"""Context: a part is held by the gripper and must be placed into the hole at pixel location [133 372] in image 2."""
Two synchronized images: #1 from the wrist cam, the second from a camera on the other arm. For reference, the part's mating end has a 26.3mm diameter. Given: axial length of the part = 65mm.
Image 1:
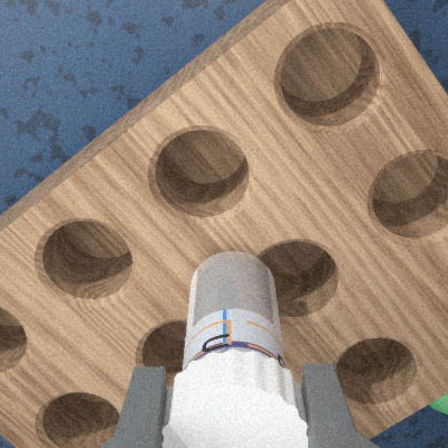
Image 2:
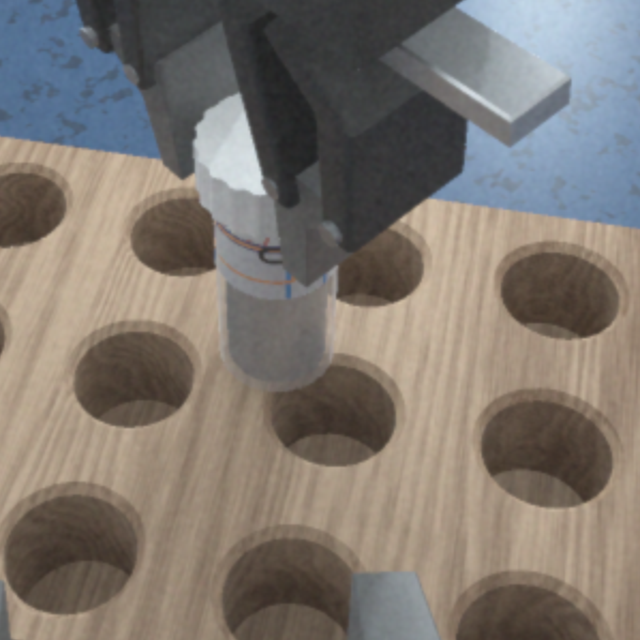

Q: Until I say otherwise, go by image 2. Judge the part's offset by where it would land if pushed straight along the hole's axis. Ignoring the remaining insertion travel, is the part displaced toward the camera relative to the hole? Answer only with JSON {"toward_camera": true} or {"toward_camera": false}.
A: {"toward_camera": false}
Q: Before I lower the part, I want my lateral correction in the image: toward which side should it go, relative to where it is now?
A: The left.
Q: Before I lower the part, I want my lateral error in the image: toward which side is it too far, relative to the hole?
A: The right.
